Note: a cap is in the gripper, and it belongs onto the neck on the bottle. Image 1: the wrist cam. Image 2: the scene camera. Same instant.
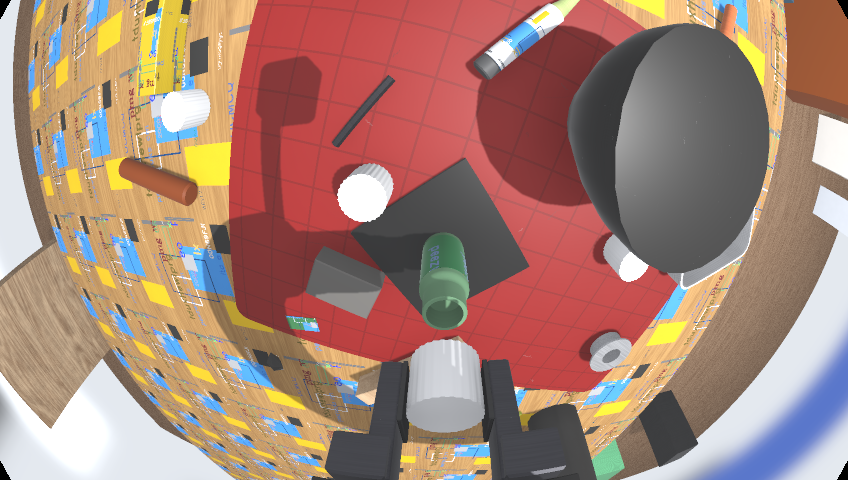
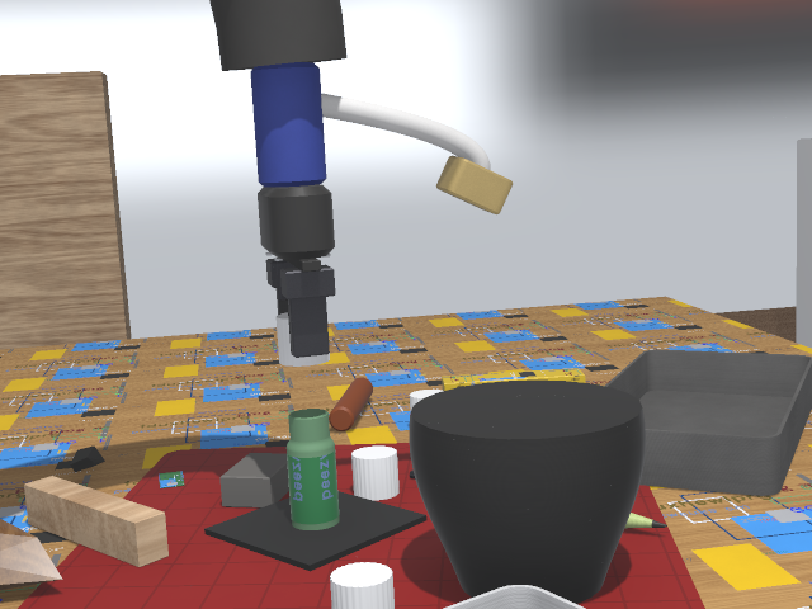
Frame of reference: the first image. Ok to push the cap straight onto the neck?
Yes. It's lined up and straight, so push it straight on.
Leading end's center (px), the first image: (445, 362)
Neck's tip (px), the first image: (444, 314)
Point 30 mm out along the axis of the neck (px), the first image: (445, 356)
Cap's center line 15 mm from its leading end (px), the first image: (445, 388)
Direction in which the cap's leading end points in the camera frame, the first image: [0.04, -0.46, 0.89]
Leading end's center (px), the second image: (304, 360)
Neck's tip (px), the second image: (308, 413)
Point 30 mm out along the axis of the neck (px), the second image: (305, 366)
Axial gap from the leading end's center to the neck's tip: 33 mm
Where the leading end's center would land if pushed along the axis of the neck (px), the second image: (308, 413)
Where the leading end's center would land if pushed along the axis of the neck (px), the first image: (444, 314)
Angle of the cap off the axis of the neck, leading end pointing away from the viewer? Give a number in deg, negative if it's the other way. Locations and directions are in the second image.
0
